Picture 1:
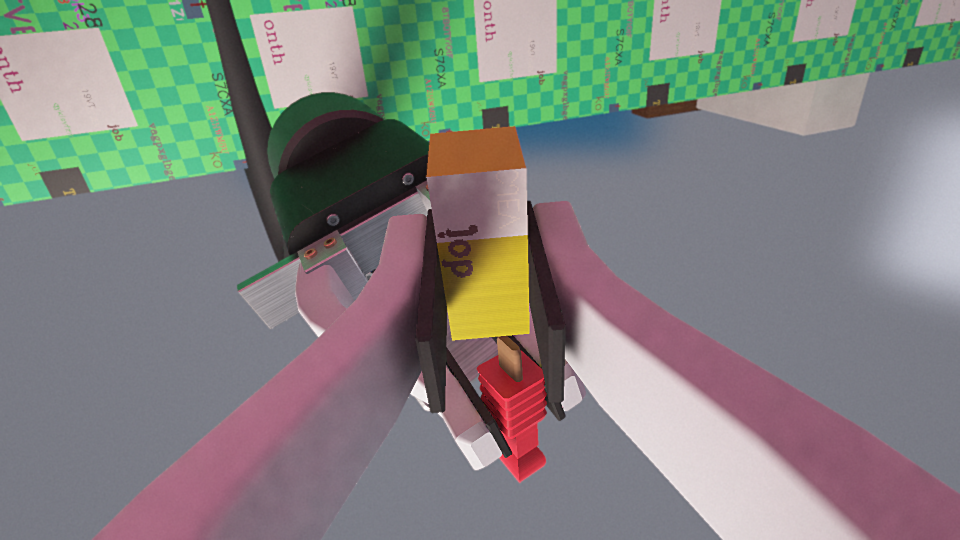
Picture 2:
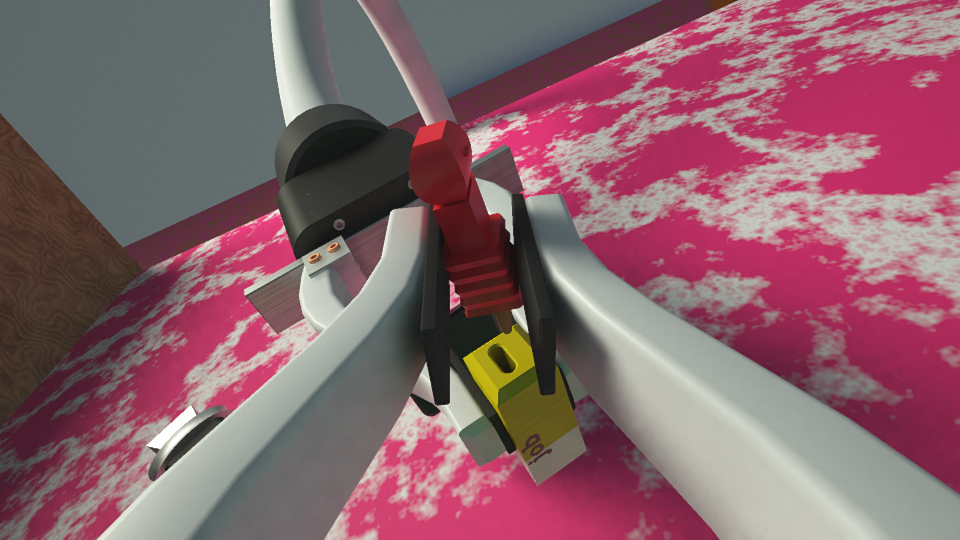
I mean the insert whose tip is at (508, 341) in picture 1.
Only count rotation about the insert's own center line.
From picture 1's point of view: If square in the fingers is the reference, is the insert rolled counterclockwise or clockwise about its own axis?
Counterclockwise
